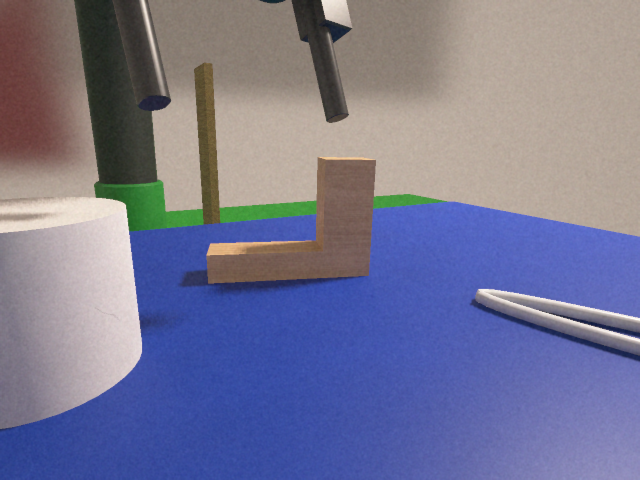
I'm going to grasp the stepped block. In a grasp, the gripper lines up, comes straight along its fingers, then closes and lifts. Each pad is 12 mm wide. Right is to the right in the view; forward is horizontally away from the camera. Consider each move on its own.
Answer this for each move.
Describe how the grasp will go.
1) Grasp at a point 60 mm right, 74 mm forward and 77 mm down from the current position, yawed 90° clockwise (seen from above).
A finger catches its edge, and pushes it aside.
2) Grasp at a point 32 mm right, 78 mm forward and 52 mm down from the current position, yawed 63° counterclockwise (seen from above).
It's held firmly, and lifts cleanly.
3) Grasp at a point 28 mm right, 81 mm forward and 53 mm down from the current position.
It slips out as the fingers close.
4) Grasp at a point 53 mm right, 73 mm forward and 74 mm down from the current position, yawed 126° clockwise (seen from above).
It's held firmly, and lifts cleanly.
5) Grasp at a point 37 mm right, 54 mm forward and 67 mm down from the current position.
It's held firmly, and lifts cleanly.
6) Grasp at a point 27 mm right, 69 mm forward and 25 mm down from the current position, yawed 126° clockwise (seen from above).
It's held firmly, and lifts cleanly.
